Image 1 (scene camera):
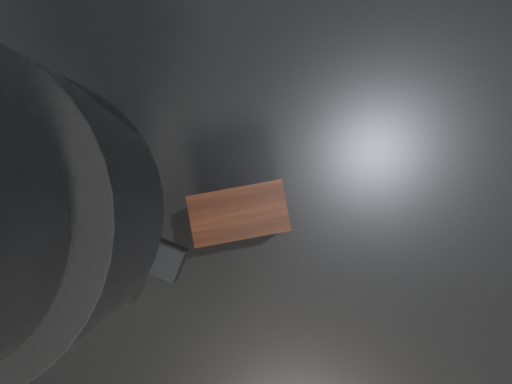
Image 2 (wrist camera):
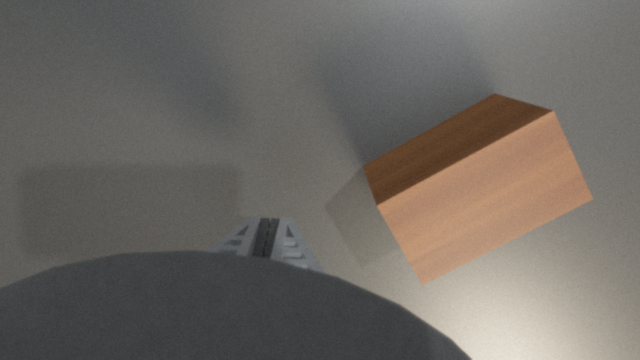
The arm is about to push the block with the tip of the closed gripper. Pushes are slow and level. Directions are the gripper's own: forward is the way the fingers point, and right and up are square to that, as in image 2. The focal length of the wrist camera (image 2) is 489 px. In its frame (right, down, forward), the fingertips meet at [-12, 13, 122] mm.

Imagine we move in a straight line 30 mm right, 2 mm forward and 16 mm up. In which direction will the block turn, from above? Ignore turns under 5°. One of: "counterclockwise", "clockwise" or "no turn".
clockwise

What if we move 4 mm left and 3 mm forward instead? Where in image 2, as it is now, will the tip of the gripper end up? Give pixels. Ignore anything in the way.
[258, 228]

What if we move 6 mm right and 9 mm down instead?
[295, 265]
